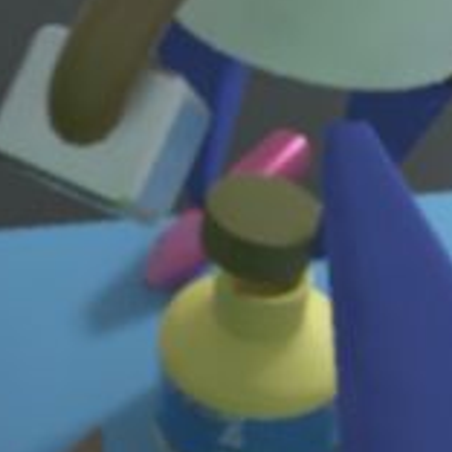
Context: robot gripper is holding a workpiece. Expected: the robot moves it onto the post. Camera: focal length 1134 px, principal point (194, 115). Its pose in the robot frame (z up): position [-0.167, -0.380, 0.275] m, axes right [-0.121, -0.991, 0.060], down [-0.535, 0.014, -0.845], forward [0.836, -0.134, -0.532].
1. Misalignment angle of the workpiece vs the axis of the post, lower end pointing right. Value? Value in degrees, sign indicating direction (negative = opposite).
-6
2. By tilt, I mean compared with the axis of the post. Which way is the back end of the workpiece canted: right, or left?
It's canted right.
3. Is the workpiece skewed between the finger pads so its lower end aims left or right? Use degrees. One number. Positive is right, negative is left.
0
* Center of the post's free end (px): (263, 271)
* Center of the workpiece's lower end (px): (255, 245)
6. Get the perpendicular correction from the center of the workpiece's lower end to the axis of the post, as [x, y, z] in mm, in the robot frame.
[0.8, -3.5, 0.0]
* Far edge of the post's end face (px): (267, 242)
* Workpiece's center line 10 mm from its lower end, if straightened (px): (258, 217)
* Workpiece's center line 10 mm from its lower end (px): (262, 217)
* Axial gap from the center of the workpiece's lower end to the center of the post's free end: 11 mm
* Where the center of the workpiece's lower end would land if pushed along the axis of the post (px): (252, 273)
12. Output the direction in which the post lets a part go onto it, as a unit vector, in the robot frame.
[0.00, 0.00, -1.00]
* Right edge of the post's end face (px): (310, 277)
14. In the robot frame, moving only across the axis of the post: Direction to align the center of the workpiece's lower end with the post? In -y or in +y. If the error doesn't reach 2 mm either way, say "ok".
-y
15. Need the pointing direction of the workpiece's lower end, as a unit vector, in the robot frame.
[0.01, 0.11, -0.99]
